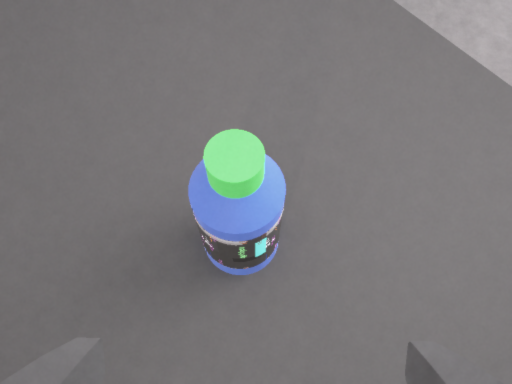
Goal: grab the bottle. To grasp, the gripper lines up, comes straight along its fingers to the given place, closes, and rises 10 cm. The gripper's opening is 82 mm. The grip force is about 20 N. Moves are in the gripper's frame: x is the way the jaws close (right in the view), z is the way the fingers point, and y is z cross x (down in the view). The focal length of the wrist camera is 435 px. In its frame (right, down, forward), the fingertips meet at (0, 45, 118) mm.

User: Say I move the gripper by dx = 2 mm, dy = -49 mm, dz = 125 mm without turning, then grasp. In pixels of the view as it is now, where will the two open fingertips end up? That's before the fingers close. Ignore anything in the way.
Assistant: (183, 127) and (340, 128)

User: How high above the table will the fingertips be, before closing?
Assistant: 95 mm

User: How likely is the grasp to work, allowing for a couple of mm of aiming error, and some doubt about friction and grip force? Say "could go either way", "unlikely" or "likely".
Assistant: likely

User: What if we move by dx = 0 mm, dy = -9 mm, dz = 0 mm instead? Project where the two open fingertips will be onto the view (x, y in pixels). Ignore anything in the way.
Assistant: (101, 325) and (409, 328)
